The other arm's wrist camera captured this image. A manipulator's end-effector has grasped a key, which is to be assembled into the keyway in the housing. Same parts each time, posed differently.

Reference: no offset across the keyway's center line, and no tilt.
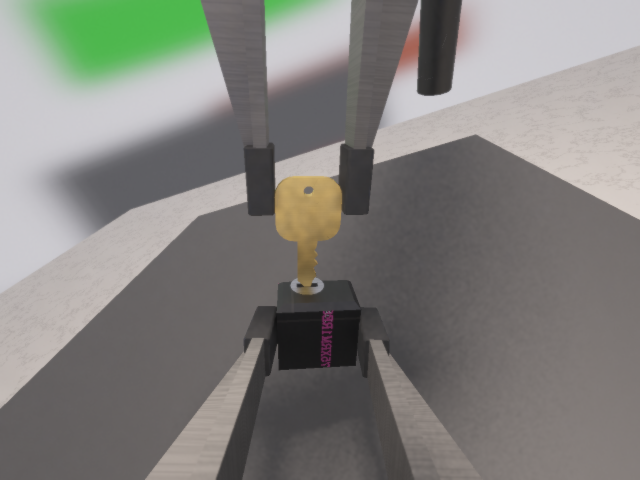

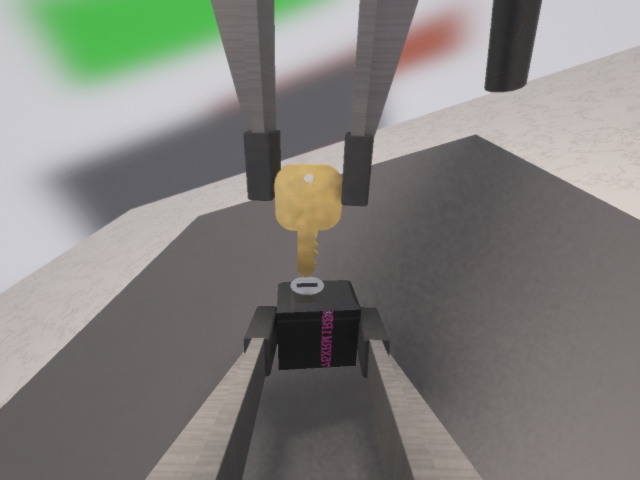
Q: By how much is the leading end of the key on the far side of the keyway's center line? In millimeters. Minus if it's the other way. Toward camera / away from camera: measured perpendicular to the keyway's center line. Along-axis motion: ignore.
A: 0.0
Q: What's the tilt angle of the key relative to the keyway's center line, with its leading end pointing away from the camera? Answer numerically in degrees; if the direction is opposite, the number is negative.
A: 0
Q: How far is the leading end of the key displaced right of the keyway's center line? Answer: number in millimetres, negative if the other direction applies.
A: 0.1
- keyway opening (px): [307, 285]
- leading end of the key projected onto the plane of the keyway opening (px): [307, 285]
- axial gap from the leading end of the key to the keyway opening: 4.8 mm

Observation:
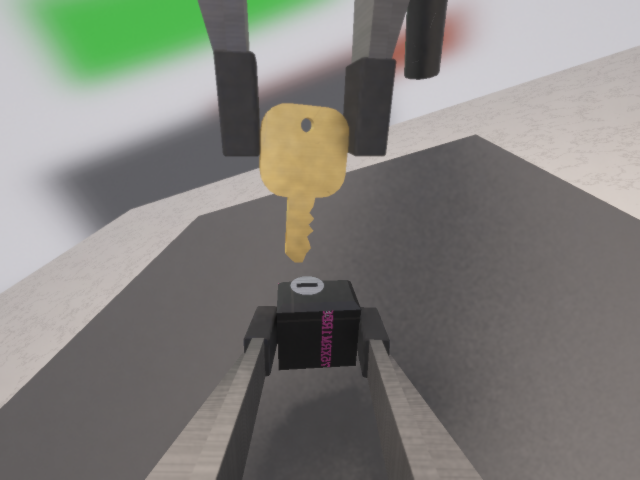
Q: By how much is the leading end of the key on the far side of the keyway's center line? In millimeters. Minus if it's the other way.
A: -23.6
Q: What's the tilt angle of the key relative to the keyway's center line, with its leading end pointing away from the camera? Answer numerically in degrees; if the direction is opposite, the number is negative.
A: -4
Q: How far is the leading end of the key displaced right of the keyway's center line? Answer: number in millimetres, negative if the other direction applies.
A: -3.6
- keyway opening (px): [307, 285]
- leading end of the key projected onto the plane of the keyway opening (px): [297, 321]
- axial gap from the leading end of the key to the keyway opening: 24.7 mm
